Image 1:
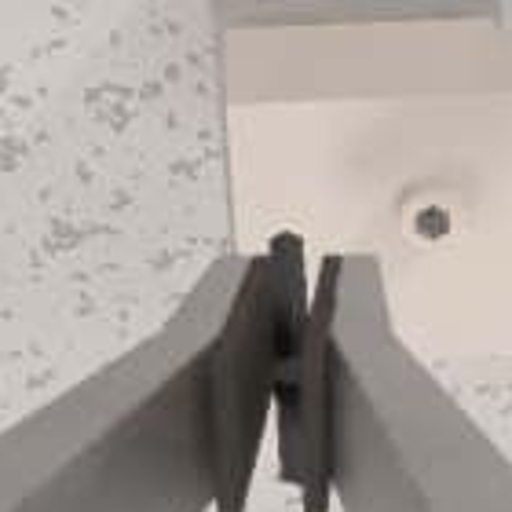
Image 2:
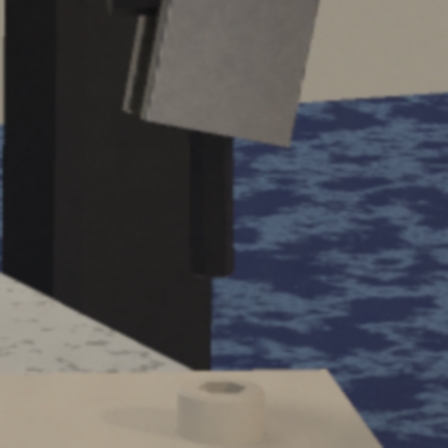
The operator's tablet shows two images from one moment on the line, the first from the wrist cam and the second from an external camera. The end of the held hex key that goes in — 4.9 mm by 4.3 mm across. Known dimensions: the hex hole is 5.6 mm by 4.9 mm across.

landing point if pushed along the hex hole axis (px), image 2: (210, 341)
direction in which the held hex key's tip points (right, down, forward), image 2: [-0.01, 0.97, 0.25]
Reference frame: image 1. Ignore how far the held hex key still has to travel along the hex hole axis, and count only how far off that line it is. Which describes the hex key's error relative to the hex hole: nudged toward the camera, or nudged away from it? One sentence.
It's nudged toward the camera.
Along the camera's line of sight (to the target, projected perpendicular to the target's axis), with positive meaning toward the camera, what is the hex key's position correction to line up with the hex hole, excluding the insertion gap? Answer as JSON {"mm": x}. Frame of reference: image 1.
{"mm": -5.7}
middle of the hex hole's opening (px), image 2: (221, 387)
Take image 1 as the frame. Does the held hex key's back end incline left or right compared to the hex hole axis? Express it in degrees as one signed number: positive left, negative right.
+2
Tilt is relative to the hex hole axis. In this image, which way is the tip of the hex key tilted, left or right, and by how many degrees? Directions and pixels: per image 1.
Right, 2 degrees
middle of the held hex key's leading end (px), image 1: (286, 245)
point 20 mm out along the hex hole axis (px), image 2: (226, 207)
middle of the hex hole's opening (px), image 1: (432, 223)
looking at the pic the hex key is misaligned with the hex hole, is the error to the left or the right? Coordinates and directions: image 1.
to the left
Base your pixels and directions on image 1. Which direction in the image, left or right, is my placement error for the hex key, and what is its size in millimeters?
Left, 19.5 mm
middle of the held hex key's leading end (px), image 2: (212, 274)
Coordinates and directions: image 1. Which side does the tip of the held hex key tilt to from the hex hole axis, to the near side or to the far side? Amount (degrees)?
1° to the near side
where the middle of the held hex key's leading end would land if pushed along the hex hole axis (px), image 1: (283, 219)
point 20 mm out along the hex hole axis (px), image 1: (458, 294)
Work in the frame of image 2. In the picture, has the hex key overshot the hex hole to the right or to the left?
It has overshot to the left.
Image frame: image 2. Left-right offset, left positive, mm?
1.3 mm
